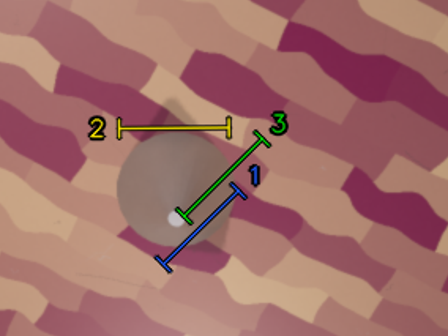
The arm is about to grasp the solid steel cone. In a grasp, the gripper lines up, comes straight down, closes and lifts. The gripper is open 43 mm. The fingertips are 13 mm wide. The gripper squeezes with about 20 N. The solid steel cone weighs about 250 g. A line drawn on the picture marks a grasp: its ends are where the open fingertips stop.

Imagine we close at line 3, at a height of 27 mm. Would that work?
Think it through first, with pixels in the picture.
Open fingertips: [184, 216] and [262, 138]
Way in: a finger hits the solid steel cone at [177, 226].
Answer: No.
